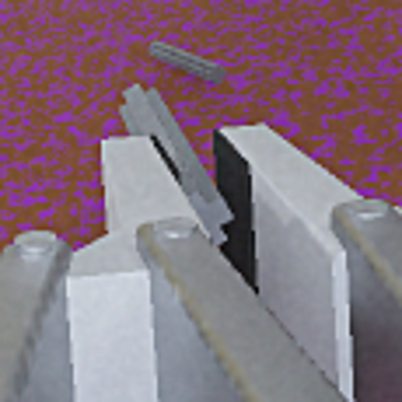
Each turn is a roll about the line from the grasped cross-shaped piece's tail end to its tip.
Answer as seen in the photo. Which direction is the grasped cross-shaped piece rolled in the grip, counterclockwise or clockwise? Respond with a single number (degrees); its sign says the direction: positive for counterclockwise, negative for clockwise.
+27
